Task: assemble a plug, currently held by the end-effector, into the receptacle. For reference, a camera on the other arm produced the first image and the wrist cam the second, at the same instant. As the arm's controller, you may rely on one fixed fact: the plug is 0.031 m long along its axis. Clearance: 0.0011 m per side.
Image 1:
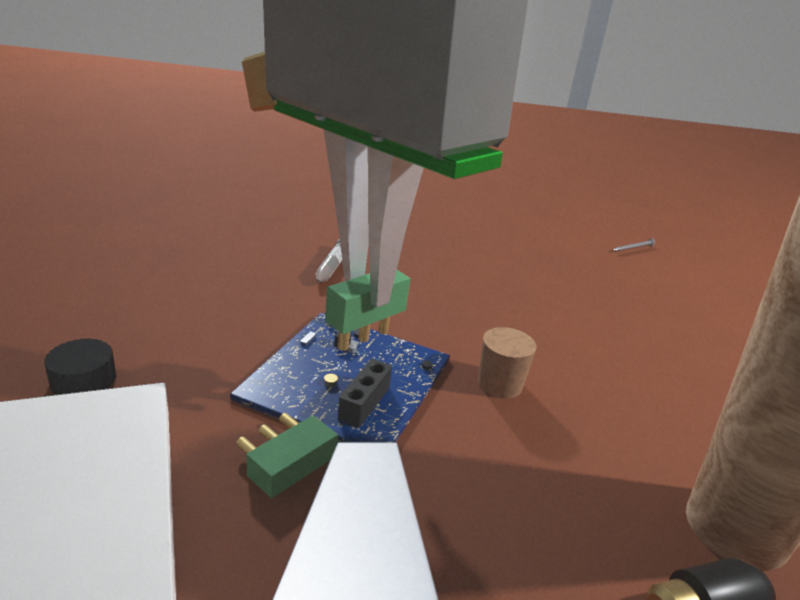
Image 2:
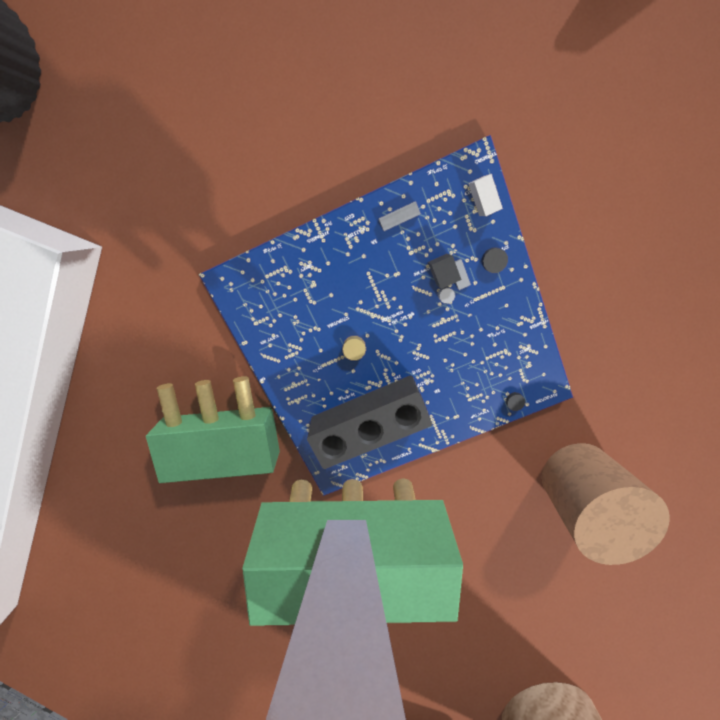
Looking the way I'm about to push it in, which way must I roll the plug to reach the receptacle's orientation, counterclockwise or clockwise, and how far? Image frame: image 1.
Counterclockwise, 24°.

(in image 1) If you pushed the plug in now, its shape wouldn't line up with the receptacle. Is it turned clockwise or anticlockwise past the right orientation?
It's turned clockwise past it.

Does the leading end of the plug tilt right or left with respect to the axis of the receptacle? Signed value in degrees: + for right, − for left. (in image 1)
-1

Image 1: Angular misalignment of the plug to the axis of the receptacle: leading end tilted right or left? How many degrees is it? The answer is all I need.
1° left

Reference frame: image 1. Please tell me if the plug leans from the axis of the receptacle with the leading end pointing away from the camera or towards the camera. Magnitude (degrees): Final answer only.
1° away

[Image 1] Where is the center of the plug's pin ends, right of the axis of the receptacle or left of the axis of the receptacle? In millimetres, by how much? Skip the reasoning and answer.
3.2 mm left

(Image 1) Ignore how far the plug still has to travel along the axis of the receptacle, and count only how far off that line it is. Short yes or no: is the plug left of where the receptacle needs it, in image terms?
Yes

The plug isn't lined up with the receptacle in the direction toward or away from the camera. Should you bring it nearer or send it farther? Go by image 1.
Farther

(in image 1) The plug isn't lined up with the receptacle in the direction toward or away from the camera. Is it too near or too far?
Too near
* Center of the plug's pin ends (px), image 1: (363, 339)
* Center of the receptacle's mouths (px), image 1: (366, 380)
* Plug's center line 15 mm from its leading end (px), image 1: (366, 311)
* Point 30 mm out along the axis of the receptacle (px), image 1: (371, 329)
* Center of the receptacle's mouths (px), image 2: (369, 431)
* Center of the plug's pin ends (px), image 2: (352, 487)
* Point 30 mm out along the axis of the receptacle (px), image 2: (373, 493)
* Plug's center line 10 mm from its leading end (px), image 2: (352, 516)
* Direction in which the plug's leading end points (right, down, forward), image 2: [-0.02, -0.34, 0.94]
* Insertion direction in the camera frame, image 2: [-0.01, -0.32, 0.95]
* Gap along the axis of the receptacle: 26.6 mm
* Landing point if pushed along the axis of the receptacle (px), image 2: (352, 433)
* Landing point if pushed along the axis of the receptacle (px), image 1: (359, 384)

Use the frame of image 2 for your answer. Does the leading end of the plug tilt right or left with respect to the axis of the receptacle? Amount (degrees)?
0°
